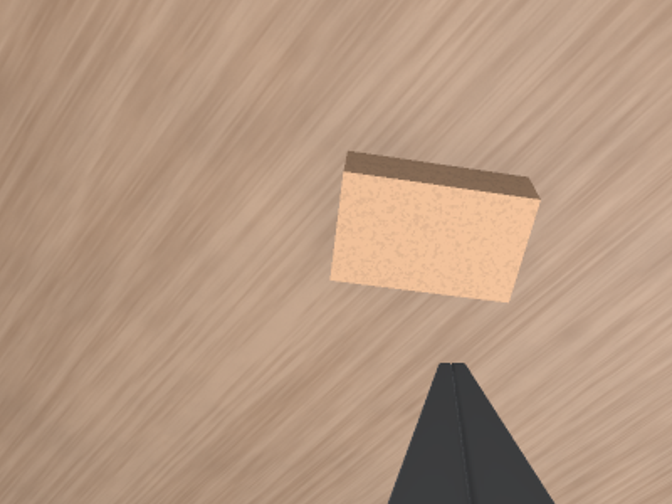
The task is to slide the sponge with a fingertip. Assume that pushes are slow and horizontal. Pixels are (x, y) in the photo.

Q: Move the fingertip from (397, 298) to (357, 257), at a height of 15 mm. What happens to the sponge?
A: It slides, and turns clockwise by about 15° (seen from above).
